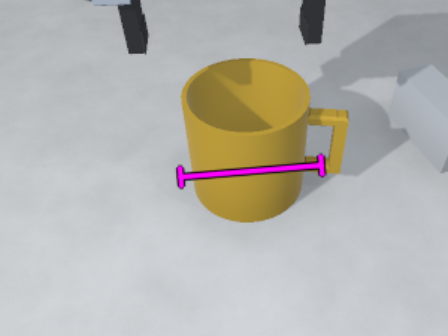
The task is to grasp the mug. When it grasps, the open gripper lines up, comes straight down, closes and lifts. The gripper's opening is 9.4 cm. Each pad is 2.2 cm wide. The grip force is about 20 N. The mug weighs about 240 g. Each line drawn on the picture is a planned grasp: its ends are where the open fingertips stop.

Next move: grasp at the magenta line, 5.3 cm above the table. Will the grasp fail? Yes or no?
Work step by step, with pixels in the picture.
Open fingertips: (180, 177) and (321, 165)
Way in: clear.
The fingers overlap it by 3.3 cm from their tips.
They meet a corner or a slope.
That's too steep for friction to hold.
Answer: Yes
